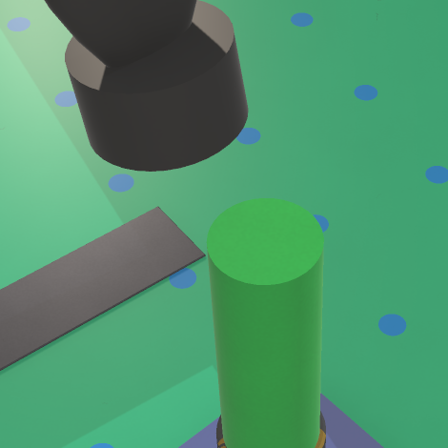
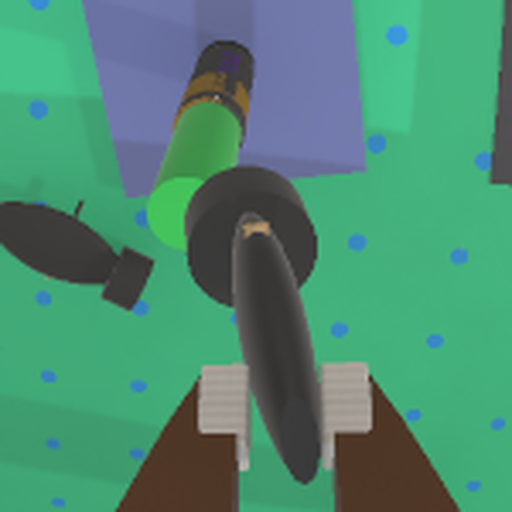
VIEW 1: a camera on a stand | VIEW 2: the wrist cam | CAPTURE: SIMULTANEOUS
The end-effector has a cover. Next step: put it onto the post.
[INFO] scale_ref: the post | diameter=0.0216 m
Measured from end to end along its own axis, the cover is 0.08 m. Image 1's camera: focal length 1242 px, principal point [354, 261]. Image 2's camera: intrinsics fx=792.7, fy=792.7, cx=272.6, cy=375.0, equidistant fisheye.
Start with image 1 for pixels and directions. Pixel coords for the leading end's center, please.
[168, 120]

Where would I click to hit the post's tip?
[265, 240]

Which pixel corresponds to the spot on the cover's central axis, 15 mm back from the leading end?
[151, 48]

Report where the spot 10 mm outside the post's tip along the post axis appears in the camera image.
[264, 202]

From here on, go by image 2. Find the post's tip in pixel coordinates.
[187, 214]

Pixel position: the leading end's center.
[245, 222]

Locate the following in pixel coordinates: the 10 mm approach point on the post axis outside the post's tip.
[182, 231]

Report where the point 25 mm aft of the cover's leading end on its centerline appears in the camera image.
[257, 271]

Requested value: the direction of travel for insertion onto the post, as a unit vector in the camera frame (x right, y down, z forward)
[0.02, -0.61, 0.79]

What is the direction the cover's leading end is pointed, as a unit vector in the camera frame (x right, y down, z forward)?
[-0.13, -0.57, 0.81]

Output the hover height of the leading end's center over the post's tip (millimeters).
21.9

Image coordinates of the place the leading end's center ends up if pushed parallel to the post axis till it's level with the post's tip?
[249, 184]

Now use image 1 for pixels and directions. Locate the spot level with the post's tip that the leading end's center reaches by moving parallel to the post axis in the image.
[177, 207]

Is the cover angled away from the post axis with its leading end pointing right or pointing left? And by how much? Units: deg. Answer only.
6° right

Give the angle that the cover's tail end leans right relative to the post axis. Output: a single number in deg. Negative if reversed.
-6

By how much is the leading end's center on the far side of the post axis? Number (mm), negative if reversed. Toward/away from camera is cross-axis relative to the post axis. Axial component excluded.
9.8

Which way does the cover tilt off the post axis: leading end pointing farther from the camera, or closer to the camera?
Closer

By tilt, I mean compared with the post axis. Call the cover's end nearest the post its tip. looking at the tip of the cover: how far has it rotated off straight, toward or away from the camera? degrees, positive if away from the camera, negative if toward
-6°

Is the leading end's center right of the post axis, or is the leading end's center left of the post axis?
Left

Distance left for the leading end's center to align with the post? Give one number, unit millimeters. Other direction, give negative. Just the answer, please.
-15.8
